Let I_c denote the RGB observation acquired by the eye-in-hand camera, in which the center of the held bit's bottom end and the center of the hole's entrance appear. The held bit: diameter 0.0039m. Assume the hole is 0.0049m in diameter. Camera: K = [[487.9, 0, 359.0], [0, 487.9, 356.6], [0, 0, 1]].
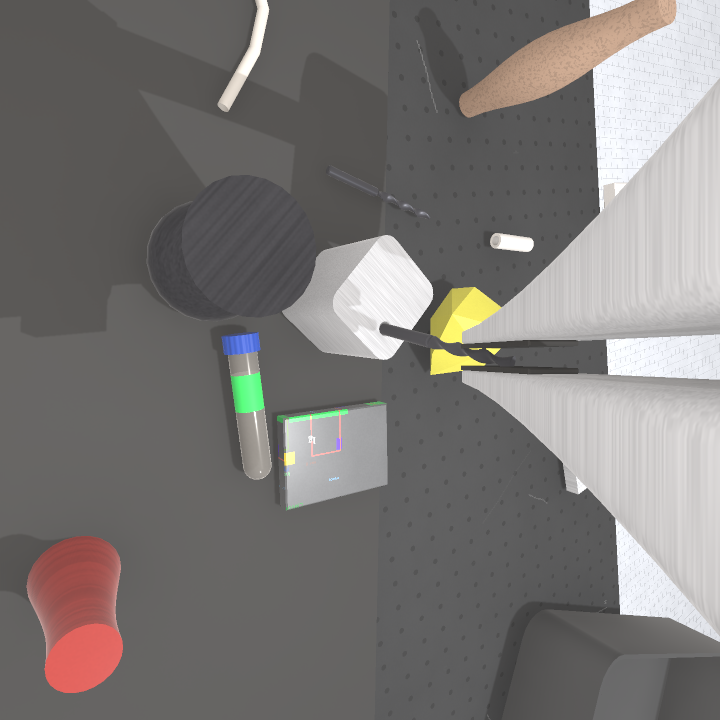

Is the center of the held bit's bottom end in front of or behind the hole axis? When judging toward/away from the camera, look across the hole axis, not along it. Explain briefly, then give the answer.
Leading end at (383, 328), hole at (385, 328)
Gap along the axis ≈ 4.4 mm
Pushed straight in, it lands at (375, 328)
Its miss has a component of 9.4 px toward the viewer
Scale that way ≈ 2.35 px/mm
Offset = 9.4 / 2.35 = 4.0 mm
Final answer: in front
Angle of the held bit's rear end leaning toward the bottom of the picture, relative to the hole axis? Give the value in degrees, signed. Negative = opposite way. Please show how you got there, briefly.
Leading end at (383, 328)
50 mm back along its center line: (495, 359)
If it were straight, that would be at (497, 332)
The difference has a component of 26.7 px toward the bottom of the picture
At about 3.93 px/mm, that's 26.7 / 3.93 = 6.8 mm
Its rear end leans asin(6.8 / 50) = 8° that way, so its leading end points toward the top of the picture
Final answer: 8
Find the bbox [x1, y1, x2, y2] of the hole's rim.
[379, 321, 390, 335]
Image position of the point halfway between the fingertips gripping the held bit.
(480, 357)
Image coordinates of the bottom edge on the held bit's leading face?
(382, 334)
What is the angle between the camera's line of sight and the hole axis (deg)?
36
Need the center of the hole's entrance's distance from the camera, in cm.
17.2 cm
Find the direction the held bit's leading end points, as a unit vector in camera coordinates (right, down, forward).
[-0.53, -0.20, 0.82]
